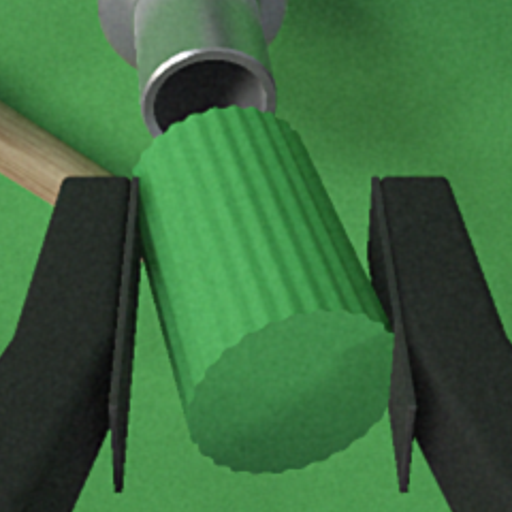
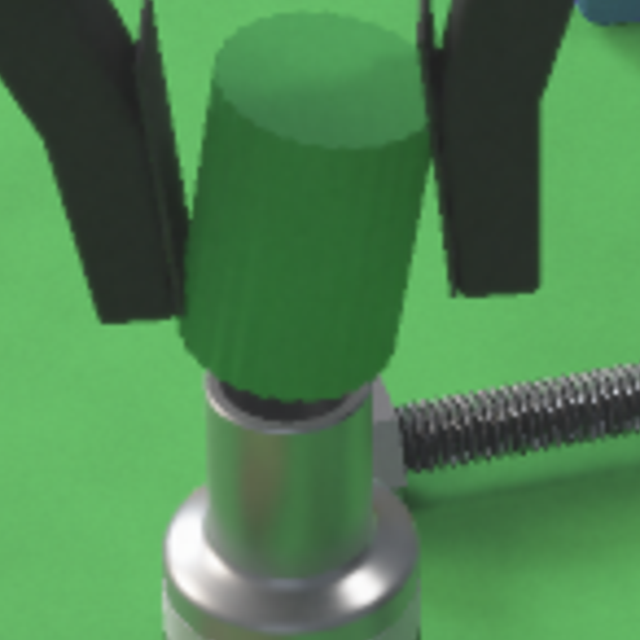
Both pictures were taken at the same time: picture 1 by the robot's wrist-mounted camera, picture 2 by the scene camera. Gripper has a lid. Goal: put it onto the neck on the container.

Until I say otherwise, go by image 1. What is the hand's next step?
Swing the lid's rear end 8° left, pivoting on its leading end. Shift the lid 3.6 mm towards the camera. Then slide it straight on.

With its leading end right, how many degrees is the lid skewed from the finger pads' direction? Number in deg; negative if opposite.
-15

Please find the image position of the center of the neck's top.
[209, 105]

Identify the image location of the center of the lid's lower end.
[218, 181]

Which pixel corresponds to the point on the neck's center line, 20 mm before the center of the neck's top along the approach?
[229, 230]

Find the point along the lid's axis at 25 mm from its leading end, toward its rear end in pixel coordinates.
[285, 362]

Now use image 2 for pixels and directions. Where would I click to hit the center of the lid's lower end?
[286, 328]

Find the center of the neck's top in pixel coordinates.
[288, 376]

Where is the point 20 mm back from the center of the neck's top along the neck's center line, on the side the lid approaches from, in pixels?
[285, 206]

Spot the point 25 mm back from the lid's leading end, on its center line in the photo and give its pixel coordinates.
[322, 112]

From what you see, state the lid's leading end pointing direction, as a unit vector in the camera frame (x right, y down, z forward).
[-0.15, 0.85, 0.51]

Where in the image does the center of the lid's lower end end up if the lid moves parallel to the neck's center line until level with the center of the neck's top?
[287, 401]

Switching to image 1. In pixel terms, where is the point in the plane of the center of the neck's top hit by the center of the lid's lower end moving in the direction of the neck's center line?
[211, 130]
